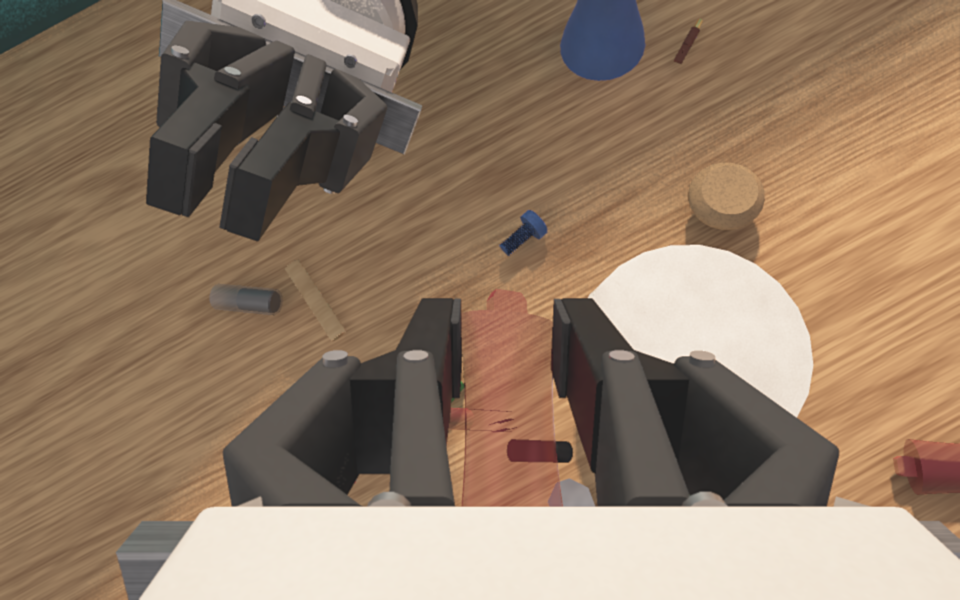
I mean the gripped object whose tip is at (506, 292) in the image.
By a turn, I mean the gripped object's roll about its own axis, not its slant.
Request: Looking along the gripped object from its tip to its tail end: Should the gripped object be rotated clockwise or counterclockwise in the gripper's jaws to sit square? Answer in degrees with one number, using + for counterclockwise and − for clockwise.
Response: -25
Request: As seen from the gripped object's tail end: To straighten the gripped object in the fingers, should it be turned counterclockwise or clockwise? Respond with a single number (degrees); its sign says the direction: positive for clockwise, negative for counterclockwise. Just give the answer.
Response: -25
